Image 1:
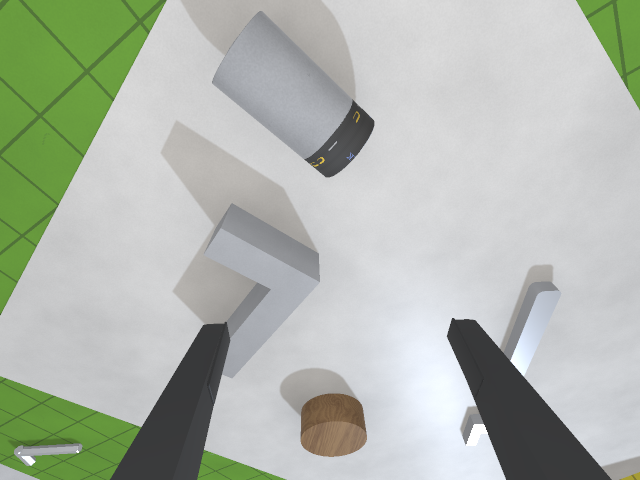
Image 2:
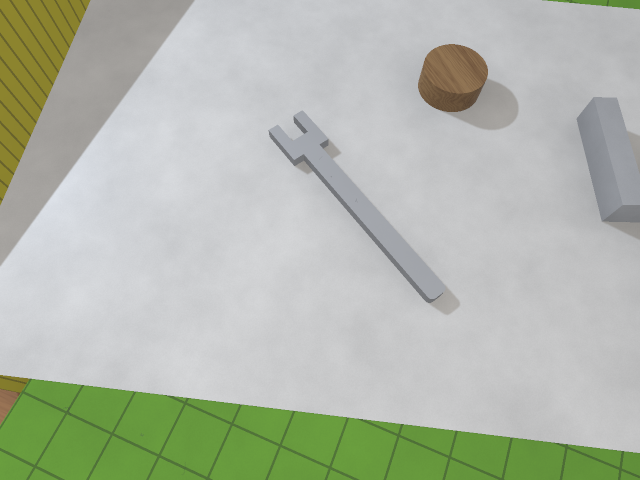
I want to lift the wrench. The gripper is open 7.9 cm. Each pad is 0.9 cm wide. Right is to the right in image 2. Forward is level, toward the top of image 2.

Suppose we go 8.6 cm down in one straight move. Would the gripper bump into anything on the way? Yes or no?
Yes
